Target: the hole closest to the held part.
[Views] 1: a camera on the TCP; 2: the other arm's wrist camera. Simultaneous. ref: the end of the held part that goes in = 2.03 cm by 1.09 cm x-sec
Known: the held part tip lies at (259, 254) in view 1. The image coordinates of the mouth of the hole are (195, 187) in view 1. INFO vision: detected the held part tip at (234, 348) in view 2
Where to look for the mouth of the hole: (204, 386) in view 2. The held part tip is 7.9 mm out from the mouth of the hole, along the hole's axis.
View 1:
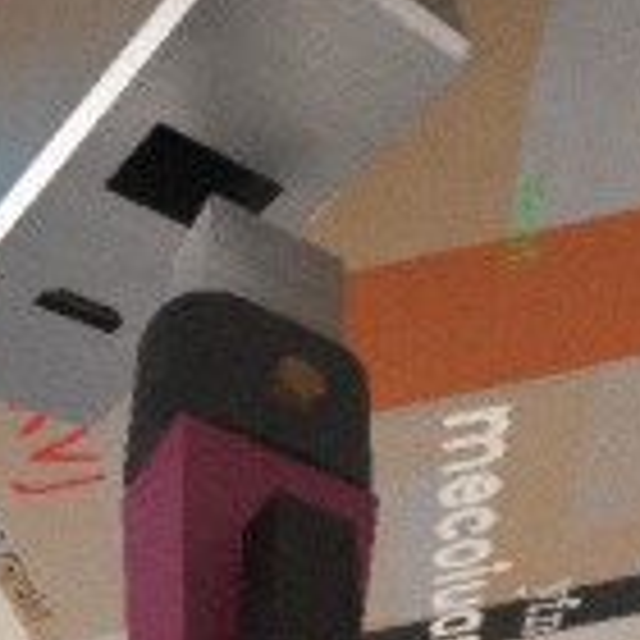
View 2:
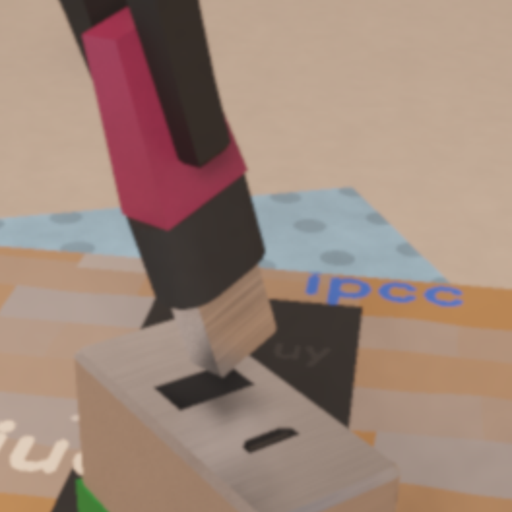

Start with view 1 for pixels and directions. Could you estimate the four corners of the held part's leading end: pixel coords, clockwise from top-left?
(214, 193), (339, 257), (300, 311), (178, 252)
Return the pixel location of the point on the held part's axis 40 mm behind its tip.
(251, 463)
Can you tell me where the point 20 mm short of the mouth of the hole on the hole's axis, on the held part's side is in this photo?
(221, 304)
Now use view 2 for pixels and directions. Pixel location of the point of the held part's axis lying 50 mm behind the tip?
(180, 175)
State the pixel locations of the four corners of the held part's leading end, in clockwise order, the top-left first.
(193, 364), (245, 320), (275, 331), (222, 377)
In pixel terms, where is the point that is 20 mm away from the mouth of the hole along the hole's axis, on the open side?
(204, 315)
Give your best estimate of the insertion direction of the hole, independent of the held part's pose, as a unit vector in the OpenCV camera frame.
[-0.02, 0.86, 0.52]
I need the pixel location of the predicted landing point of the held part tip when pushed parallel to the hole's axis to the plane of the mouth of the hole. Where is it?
(234, 374)
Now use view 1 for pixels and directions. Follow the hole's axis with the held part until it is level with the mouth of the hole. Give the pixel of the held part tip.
(248, 211)
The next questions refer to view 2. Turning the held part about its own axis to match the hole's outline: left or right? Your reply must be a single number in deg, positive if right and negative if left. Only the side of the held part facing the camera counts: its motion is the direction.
-11
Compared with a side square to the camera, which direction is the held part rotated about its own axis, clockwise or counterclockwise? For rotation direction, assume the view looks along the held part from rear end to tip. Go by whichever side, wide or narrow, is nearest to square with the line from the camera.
counterclockwise
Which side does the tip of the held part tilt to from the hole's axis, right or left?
right
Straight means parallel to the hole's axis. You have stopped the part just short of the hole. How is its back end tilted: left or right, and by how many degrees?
Left, 15°
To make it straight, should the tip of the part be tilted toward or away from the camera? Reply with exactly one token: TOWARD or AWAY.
TOWARD
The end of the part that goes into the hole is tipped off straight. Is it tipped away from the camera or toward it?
away
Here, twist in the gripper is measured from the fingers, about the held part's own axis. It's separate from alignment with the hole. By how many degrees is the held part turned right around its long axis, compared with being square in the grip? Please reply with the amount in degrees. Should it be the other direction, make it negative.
0
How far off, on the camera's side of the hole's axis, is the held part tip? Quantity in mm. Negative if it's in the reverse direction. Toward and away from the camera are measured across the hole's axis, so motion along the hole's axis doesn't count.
-5
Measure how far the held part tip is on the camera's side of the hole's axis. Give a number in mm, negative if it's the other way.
-5
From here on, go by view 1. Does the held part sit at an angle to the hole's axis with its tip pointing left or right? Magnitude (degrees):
right, 10°
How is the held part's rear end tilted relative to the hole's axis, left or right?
left
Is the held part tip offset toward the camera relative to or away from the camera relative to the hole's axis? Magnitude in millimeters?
away, 7 mm
